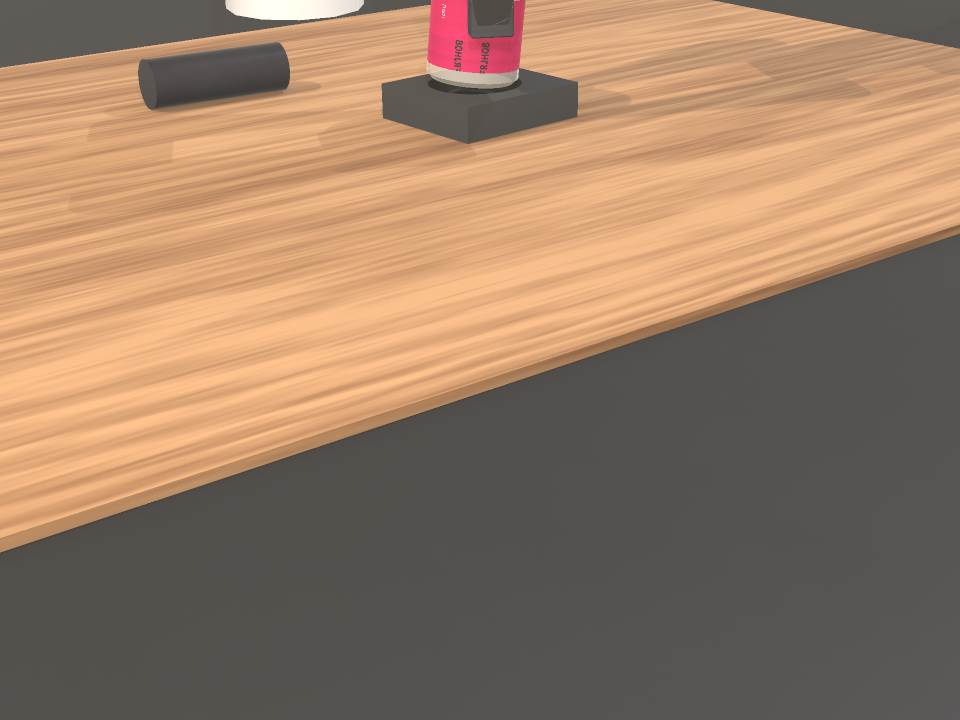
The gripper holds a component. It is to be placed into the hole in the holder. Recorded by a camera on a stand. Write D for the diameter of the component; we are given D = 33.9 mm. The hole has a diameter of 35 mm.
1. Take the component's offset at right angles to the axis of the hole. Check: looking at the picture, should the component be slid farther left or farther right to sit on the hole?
Farther right
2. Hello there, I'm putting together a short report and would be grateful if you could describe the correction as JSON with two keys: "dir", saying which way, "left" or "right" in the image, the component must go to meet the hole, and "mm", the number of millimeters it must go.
{"dir": "right", "mm": 1.0}
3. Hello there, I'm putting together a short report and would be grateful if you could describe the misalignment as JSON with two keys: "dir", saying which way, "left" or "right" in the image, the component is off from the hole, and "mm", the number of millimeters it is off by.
{"dir": "left", "mm": 1.0}
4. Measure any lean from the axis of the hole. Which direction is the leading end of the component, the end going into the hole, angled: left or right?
left
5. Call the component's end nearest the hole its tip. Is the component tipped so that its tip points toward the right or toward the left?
Its tip points toward the left.
